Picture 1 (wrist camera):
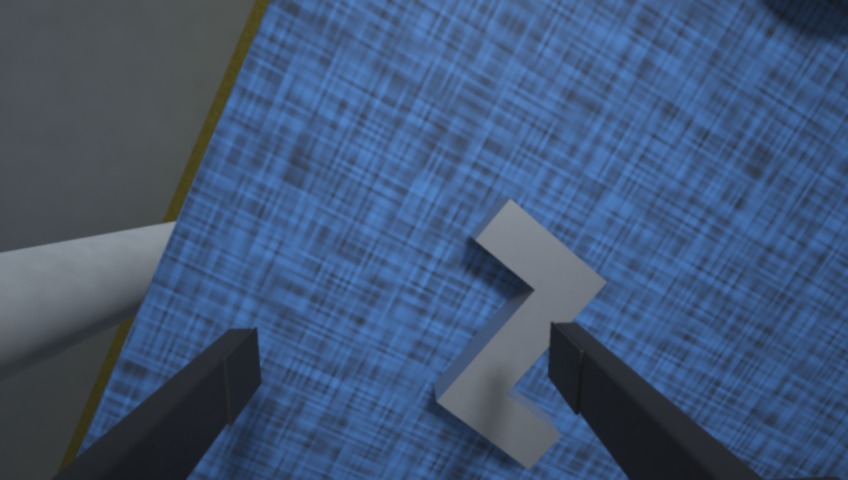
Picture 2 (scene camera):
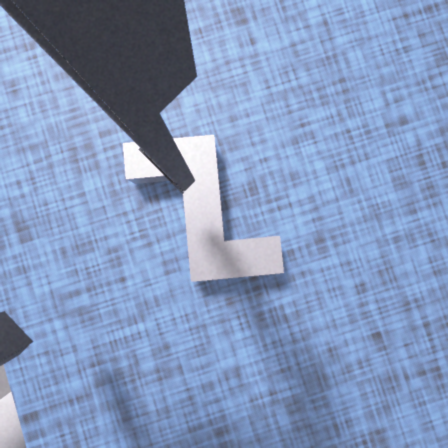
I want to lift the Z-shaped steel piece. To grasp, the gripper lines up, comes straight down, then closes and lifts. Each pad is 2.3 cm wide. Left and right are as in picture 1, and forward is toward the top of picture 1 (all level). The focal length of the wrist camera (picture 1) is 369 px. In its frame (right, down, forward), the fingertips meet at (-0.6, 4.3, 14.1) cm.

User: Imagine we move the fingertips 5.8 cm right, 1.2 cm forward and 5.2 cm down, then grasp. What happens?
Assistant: It's held firmly, and lifts cleanly.

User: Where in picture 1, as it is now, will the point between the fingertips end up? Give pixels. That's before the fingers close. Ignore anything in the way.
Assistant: (517, 281)

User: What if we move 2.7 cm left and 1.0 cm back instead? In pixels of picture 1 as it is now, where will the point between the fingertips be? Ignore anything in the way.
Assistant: (336, 378)

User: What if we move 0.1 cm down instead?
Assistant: (406, 350)
